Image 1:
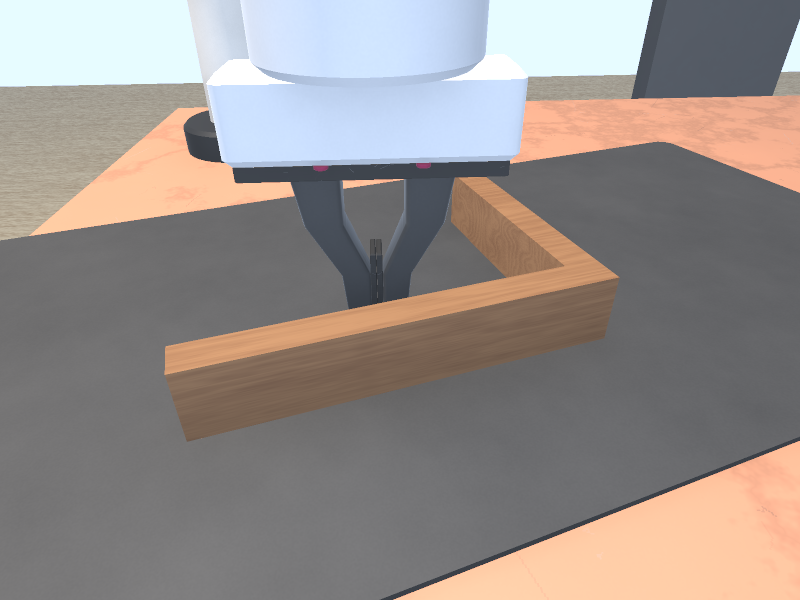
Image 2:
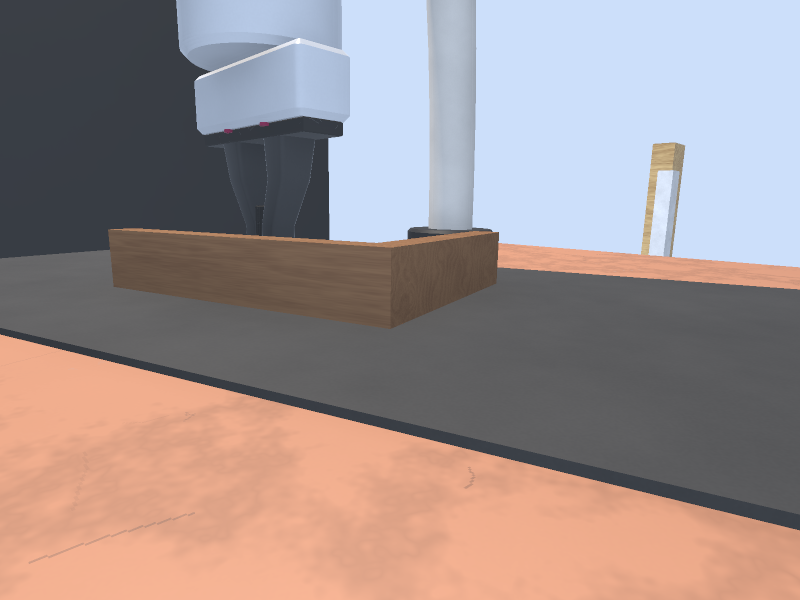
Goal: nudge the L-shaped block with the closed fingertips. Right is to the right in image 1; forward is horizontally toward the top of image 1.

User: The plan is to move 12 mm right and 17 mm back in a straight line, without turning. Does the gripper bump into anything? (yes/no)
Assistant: yes
